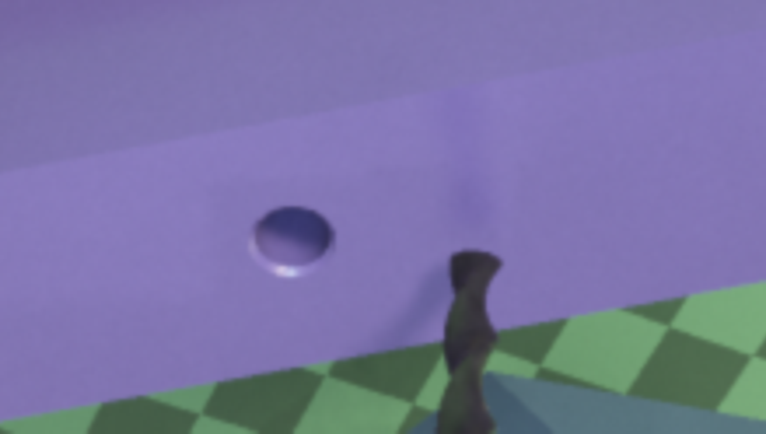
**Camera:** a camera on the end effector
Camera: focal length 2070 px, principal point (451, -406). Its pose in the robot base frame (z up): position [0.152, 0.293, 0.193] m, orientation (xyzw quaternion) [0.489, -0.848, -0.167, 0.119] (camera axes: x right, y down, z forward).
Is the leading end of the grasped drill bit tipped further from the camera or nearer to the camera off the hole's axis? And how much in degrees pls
Further, 11 deg
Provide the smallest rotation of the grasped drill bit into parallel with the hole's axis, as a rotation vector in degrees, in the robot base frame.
[-2, -12, 0]
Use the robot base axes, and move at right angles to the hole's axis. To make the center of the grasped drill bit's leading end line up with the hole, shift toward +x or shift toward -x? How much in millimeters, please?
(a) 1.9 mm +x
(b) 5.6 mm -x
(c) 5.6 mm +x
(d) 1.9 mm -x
c
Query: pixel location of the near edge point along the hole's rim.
(291, 211)
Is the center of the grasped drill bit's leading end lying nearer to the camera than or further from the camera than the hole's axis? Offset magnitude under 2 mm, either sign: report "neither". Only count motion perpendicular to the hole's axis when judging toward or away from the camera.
neither
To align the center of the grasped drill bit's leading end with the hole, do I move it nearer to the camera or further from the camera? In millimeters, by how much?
Nearer, 0.2 mm
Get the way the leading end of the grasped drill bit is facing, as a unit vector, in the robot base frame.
[-0.21, 0.03, -0.98]
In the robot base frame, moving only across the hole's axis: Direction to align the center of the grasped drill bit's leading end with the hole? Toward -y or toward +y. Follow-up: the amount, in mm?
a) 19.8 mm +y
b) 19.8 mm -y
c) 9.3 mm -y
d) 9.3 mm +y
d
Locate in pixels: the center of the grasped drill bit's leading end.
(476, 261)
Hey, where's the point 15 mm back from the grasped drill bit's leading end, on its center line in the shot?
(467, 415)
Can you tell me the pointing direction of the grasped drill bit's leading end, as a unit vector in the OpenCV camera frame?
[0.04, -0.22, 0.98]
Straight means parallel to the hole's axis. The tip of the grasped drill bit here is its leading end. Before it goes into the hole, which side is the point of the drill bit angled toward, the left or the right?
It's angled toward the right.
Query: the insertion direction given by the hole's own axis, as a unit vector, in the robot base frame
[0.00, 0.00, -1.00]
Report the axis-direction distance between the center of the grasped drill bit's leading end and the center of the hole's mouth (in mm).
1.8 mm
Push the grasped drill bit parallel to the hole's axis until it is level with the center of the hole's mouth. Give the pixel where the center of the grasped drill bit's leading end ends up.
(474, 240)
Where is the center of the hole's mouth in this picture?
(292, 241)
